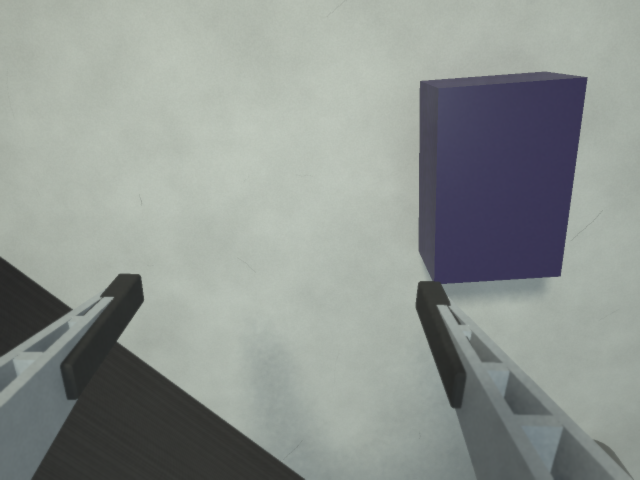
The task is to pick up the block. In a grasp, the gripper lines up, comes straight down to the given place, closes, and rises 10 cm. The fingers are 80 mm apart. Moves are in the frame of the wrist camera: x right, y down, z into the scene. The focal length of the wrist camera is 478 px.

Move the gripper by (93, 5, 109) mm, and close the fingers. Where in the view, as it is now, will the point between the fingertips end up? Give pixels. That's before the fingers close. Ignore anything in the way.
(476, 277)

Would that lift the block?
No
